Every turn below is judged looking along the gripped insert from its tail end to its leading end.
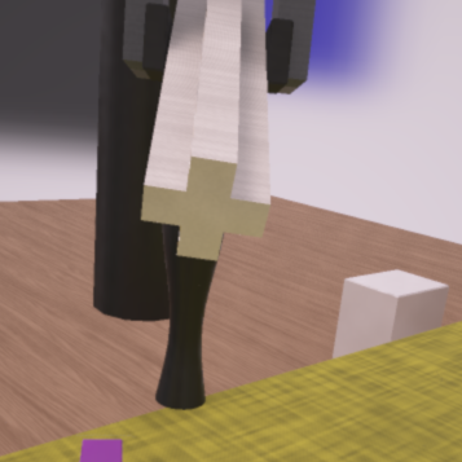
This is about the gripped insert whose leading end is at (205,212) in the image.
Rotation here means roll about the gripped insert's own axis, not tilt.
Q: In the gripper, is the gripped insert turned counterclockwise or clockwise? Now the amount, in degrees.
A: counterclockwise, 4 deg
